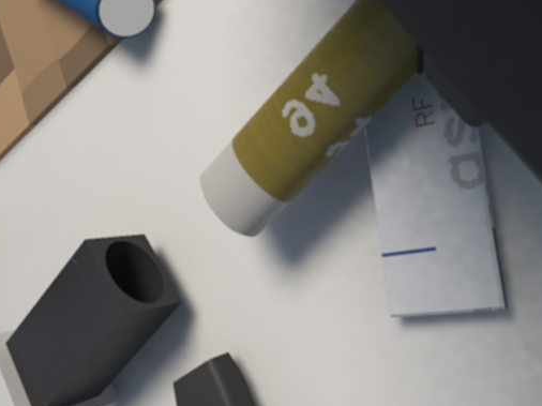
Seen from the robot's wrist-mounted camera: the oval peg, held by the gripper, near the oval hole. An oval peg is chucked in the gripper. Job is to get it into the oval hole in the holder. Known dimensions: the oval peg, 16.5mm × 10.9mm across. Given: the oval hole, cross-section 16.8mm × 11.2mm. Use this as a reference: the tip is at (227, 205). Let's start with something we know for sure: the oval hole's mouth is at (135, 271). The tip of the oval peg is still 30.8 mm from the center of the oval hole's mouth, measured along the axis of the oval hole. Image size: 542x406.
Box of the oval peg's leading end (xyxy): [201, 176, 253, 236]
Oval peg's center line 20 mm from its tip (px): (295, 133)
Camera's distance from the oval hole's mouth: 12.9 cm
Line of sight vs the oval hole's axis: 47 deg
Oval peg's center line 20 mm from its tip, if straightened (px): (291, 130)
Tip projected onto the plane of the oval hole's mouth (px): (141, 306)
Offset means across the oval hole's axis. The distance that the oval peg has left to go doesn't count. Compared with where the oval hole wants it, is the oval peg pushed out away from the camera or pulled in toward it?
Pulled in
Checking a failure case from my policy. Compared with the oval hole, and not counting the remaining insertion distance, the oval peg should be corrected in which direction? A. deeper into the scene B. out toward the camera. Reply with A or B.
A
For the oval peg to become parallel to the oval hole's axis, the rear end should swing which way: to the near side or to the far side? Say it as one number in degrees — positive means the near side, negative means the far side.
-1
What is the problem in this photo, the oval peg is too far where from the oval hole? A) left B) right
B
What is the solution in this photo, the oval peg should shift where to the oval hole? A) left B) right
A
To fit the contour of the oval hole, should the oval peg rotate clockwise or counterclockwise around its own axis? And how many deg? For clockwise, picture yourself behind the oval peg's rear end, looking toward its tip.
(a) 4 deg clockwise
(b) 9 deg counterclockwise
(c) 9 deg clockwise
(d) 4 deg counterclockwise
a
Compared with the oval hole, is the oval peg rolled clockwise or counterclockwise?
Counterclockwise
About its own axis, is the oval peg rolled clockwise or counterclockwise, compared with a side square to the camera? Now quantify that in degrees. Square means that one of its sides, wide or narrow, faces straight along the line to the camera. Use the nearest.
Clockwise, 28 deg
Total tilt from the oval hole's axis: 2 deg
